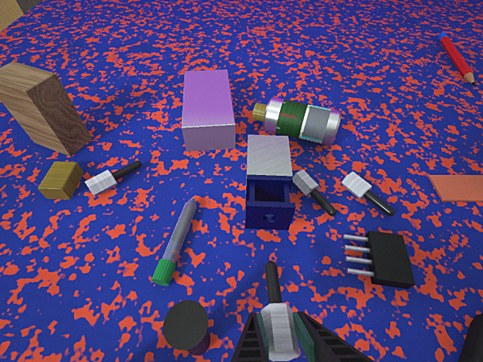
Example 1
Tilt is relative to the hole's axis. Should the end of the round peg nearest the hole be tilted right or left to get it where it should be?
right

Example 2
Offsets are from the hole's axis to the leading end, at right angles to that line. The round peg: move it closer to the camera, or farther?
Farther

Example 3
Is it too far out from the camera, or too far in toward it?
Too far in toward the camera, 3.7 mm.

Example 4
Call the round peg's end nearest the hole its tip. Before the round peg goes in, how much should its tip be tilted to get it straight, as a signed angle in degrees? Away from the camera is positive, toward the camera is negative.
-11°

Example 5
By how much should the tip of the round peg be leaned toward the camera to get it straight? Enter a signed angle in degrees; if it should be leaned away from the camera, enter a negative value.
11°
